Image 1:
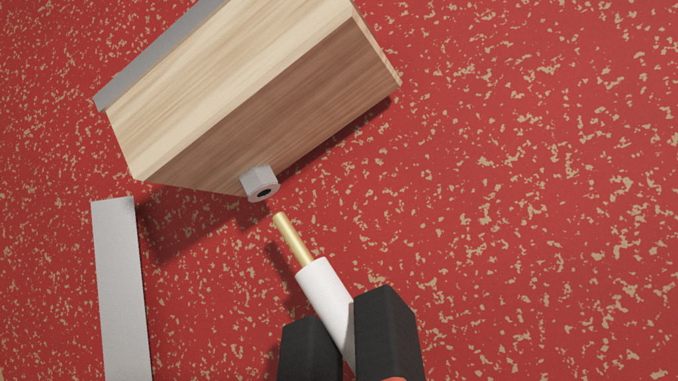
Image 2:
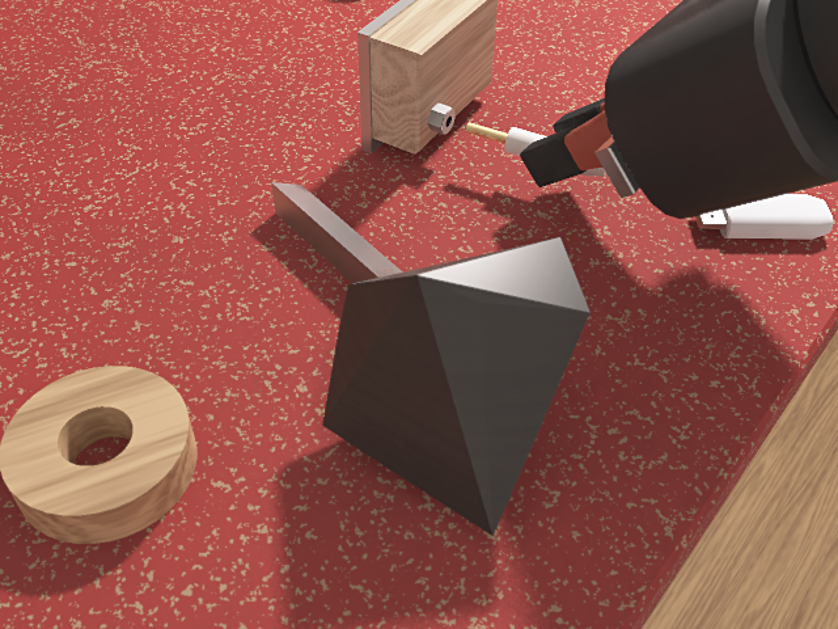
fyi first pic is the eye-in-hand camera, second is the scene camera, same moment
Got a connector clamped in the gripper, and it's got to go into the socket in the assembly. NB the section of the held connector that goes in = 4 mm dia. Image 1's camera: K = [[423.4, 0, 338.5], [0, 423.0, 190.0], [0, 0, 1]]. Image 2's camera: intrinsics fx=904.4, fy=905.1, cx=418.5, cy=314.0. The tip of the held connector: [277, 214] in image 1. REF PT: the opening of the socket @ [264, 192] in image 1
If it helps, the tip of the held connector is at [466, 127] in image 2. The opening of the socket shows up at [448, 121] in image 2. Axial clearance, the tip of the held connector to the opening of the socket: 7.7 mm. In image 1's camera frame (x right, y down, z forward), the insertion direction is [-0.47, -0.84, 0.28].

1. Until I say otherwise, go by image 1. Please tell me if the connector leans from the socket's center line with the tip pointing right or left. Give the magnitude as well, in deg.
Left, 4.8°
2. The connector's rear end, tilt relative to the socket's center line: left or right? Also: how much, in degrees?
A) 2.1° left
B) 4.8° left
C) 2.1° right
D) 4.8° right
D
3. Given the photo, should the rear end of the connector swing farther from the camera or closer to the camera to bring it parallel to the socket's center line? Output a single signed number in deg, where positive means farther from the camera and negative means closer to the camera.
2.2
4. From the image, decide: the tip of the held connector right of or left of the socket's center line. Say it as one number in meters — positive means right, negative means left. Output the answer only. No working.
0.0005
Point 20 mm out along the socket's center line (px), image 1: [294, 253]
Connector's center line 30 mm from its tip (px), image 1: [334, 305]
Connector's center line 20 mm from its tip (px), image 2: [514, 141]
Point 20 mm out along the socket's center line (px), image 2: [493, 137]
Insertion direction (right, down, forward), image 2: [-0.85, -0.39, 0.35]
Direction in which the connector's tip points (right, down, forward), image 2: [-0.90, -0.33, 0.30]
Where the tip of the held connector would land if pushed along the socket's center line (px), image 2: [449, 120]
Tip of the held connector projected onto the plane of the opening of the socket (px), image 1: [265, 191]
